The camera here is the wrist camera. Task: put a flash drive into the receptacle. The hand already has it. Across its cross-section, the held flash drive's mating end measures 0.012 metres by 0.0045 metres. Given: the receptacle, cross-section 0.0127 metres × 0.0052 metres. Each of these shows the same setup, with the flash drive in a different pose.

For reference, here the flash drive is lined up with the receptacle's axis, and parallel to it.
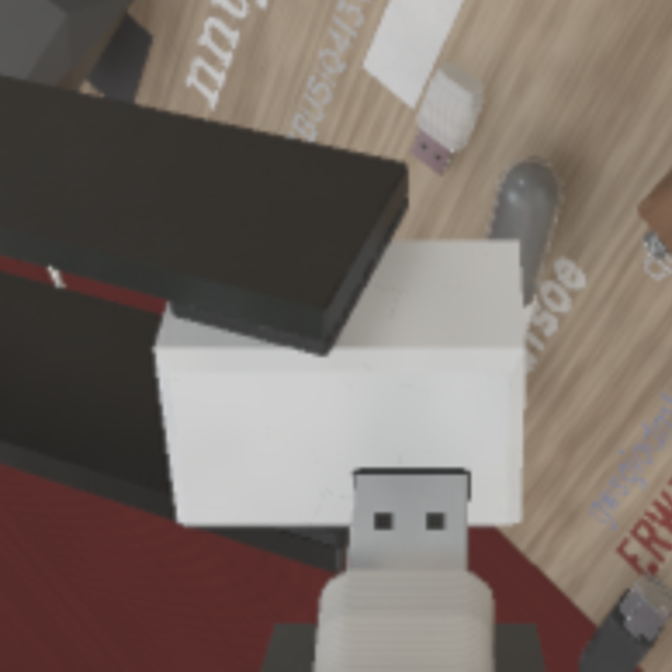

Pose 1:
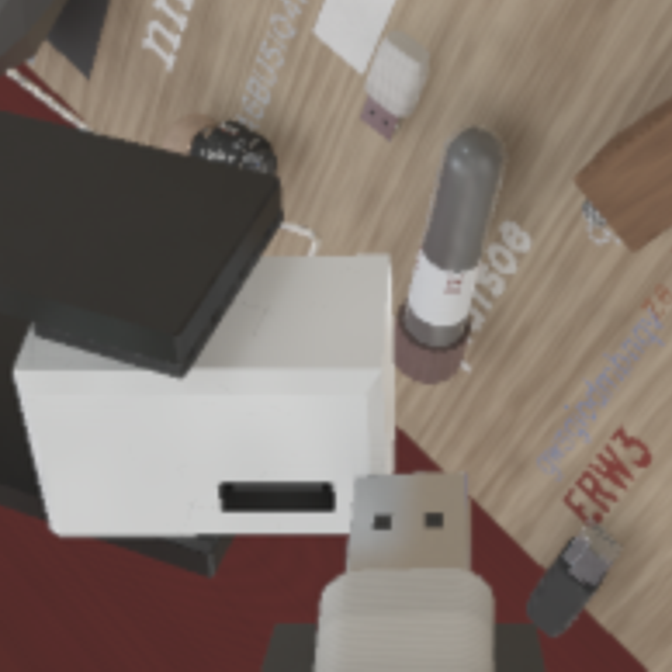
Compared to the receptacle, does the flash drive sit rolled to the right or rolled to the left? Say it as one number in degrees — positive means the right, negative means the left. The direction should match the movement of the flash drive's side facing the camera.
-3
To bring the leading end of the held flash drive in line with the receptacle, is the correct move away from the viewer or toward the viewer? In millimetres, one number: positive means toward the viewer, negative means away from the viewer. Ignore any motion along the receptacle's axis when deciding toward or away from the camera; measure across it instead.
-4
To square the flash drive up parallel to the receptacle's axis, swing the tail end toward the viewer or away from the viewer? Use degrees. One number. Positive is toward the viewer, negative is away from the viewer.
-3
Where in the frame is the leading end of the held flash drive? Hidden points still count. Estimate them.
(411, 486)

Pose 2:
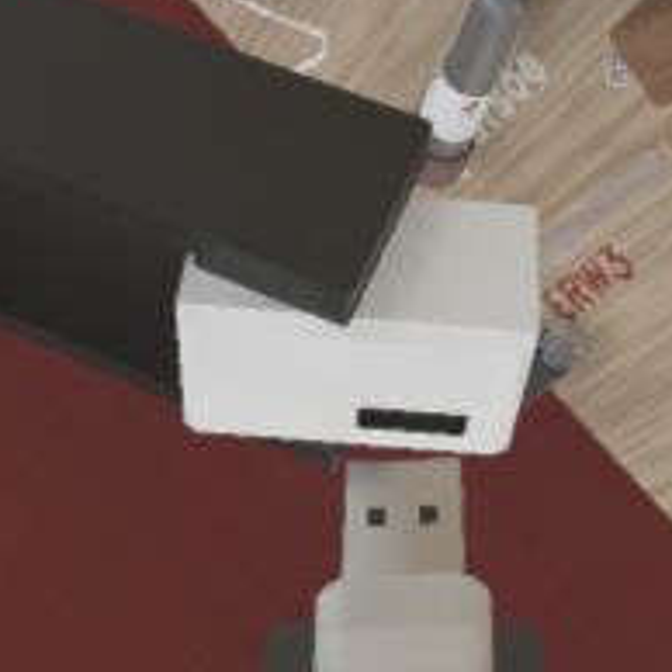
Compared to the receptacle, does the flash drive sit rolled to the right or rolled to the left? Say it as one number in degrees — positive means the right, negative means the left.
-6
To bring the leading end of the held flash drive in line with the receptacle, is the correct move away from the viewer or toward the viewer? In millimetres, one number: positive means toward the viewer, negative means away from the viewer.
-5
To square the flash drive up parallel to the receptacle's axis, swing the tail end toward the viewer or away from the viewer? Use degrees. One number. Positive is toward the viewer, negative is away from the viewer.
-3
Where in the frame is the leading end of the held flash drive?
(404, 470)

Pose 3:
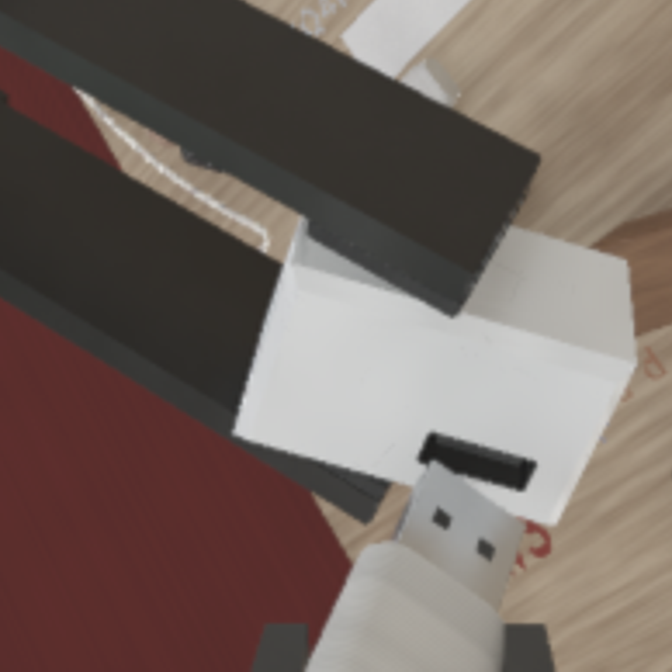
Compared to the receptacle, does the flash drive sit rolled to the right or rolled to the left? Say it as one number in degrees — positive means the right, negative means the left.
9
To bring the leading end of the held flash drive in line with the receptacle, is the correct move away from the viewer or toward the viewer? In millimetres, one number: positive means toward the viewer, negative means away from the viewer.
2
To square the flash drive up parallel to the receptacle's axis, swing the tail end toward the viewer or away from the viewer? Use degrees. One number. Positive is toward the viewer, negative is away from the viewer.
-4
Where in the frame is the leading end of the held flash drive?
(471, 502)

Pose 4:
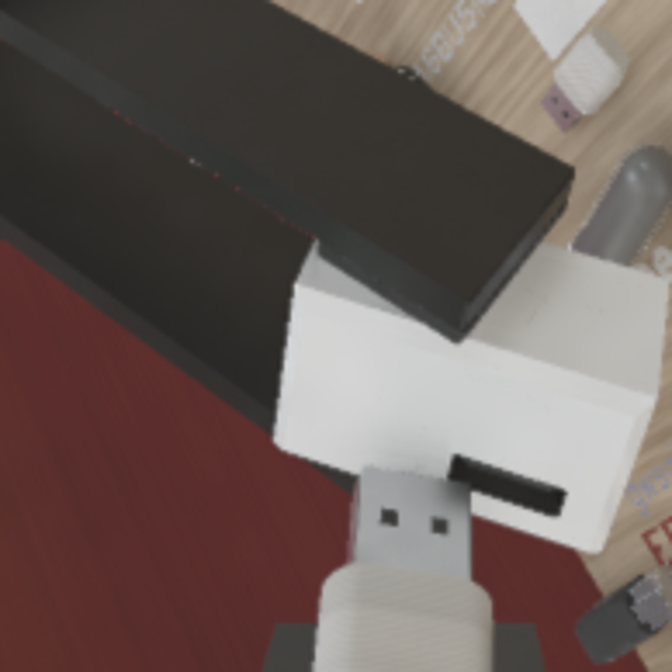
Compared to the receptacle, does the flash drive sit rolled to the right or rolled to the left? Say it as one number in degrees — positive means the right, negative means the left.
4
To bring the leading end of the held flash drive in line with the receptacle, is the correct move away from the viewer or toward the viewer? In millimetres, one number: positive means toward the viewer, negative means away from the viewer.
3
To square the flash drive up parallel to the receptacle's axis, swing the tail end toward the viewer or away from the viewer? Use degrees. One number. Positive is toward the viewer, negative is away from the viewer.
-5
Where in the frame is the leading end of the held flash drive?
(411, 486)

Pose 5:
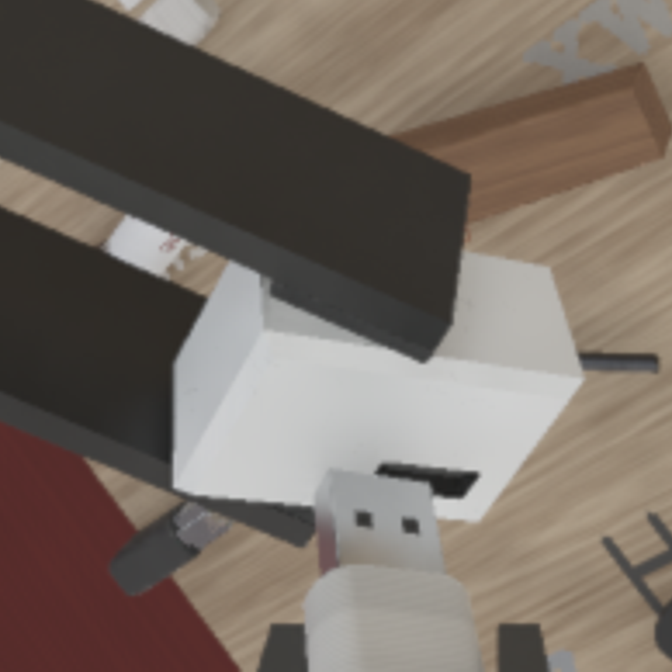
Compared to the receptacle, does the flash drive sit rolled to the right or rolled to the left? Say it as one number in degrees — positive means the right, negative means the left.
0
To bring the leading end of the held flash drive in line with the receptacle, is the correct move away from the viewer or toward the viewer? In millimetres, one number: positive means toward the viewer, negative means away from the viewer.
-6
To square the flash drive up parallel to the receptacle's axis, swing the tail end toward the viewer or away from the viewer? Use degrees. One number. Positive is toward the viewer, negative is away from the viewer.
-7
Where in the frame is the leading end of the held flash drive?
(371, 488)
